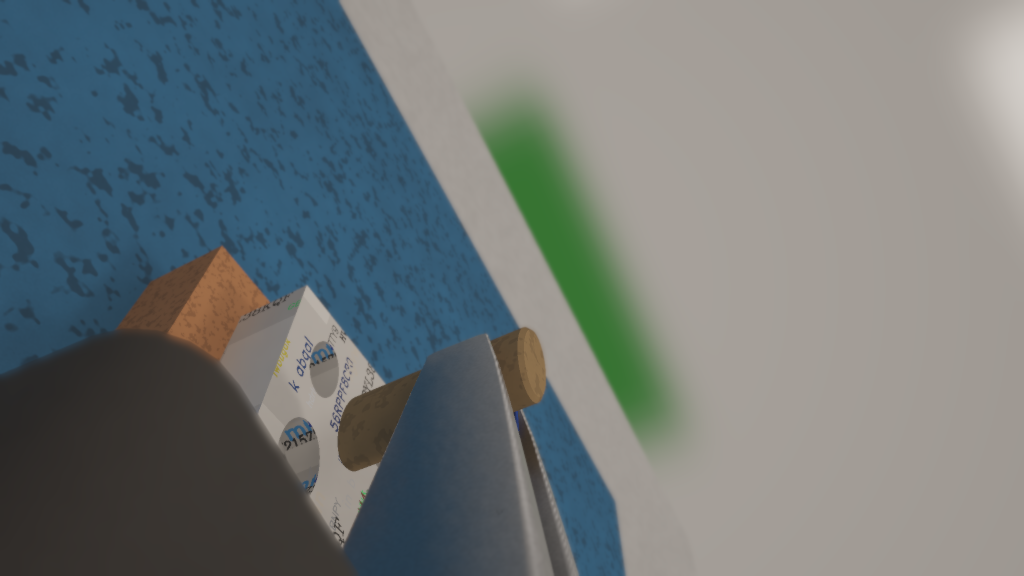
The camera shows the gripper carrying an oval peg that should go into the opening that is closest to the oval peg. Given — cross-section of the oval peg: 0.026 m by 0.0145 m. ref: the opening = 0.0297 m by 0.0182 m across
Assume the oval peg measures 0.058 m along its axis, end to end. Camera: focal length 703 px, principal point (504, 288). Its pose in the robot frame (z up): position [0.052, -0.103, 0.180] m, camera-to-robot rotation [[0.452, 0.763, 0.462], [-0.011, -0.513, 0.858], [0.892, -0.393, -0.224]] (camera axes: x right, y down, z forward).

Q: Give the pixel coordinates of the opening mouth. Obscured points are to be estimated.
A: (298, 458)
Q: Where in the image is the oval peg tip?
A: (353, 433)
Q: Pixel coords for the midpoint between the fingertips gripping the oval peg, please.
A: (475, 379)
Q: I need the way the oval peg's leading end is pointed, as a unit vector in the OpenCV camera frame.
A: [-0.87, 0.38, 0.31]
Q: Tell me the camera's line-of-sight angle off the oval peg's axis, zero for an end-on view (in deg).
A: 56°
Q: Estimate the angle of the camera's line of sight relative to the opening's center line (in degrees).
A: 57°
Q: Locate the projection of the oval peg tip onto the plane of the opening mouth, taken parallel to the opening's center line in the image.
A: (298, 456)
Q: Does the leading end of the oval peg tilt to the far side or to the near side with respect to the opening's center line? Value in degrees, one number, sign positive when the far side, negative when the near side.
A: 5
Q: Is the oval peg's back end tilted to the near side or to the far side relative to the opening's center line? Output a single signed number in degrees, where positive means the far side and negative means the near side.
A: -5
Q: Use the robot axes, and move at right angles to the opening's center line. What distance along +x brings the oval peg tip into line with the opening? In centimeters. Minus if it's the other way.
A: 0.03
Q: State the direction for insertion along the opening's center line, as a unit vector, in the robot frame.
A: [0.00, 0.00, -1.00]
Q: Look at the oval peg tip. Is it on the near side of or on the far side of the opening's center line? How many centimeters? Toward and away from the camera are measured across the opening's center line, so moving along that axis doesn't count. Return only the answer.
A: far side, 0.04 cm
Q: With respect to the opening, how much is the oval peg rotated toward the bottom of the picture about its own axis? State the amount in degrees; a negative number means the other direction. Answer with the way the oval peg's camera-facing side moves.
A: -1
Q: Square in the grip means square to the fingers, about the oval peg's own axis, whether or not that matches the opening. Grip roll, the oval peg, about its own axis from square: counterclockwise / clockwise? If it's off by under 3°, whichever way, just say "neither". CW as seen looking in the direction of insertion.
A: counterclockwise
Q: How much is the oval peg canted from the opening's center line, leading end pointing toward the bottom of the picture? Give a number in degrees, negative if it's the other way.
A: -1
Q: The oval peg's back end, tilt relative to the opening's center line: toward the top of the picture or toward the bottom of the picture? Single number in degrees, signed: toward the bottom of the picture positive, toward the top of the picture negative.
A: 1
